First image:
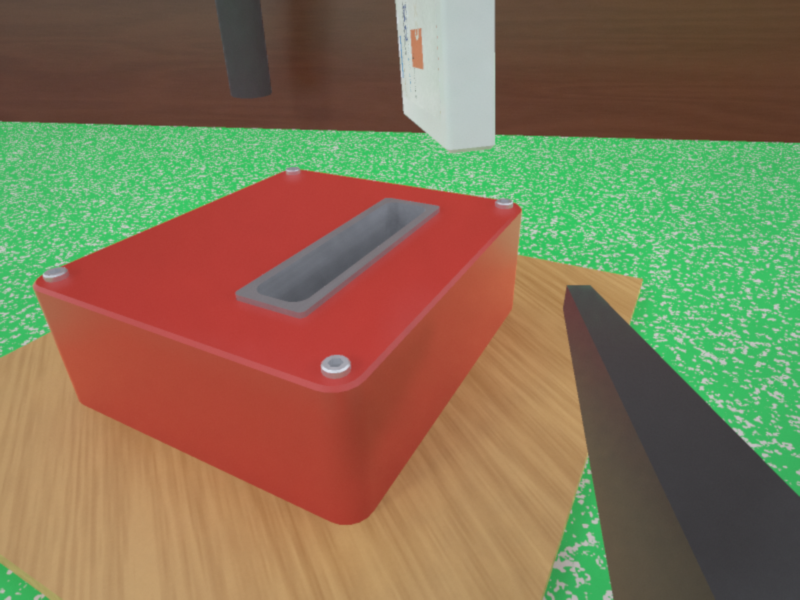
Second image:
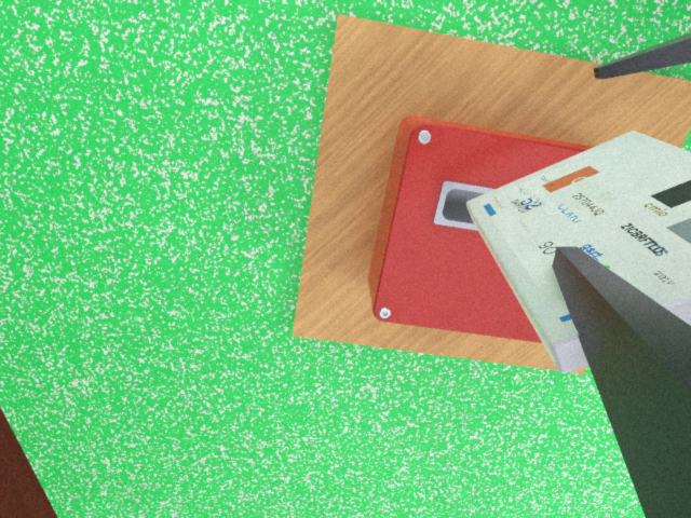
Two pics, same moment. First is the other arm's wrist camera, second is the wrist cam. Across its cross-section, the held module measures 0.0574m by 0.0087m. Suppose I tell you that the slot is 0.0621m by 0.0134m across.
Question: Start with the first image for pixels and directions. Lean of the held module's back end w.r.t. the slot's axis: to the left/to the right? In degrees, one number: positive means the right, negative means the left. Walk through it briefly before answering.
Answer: Leading end at [440, 128]
20 mm back along its center line: [435, 26]
If it were straight, that would be at [442, 26]
The difference has a component of 6.0 px to the left
At about 4.95 px/mm, that's 6.0 / 4.95 = 1.2 mm
Its back end leans asin(1.2 / 20) = 3° that way, so its leading end points to the right
Answer: -3

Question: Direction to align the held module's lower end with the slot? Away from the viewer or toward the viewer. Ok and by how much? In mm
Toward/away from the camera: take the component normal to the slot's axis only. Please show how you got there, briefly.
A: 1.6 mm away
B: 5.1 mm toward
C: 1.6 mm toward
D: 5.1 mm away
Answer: The first image: leading end at [440, 128], slot at [353, 243]
The second image: leading end at [549, 178], slot at [516, 214]
Let g be the gap along the axis, d the offset away from the first image's camera, and s the offset to the right in the first image
s ≈ 21.2 mm
In the first image it looks 23.7 mm out along the axis: 0.91 g + 0.41 d - 0.03 s = 23.7
In the second image it looks -16.1 mm across the axis (down is positive): 0.83 d - 0.56 s = -16.1
Solving: g = 29.0 mm, d = -5.1 mm
Answer: D

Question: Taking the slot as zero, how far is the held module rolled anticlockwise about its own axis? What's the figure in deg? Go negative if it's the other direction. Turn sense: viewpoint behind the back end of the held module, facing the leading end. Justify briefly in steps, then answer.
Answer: Across its leading end, its midline runs from [423, 130] to [456, 127]
Matched to the slot, that would run from [425, 128] to [455, 128]
So it's rolled about 36° anticlockwise
Answer: 36

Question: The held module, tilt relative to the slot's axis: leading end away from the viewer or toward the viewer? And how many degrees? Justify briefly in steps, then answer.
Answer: Leading end at [440, 128]
20 mm back along its center line: [435, 26]
If it were straight, that would be at [442, 26]
The difference has a component of 0.8 px away from the viewer
At about 0.52 px/mm, that's 0.8 / 0.52 = 1.5 mm
Its back end leans asin(1.5 / 20) = 4° that way, so its leading end points toward the viewer
Answer: toward, 4°

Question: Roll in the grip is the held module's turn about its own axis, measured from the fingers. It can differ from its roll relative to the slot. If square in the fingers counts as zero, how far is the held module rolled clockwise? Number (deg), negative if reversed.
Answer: -26
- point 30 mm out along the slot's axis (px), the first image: [344, 121]
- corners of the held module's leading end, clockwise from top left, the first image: [406, 115], [433, 112], [491, 148], [450, 153]
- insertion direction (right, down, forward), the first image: [0.02, 0.86, 0.50]
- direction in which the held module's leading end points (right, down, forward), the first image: [0.08, 0.90, 0.43]
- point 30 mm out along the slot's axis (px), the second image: [547, 238]
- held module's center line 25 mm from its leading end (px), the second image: [580, 203]
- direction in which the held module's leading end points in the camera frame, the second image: [0.03, -0.45, 0.89]
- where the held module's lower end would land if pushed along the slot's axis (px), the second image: [517, 162]
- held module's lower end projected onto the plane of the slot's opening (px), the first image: [438, 249]
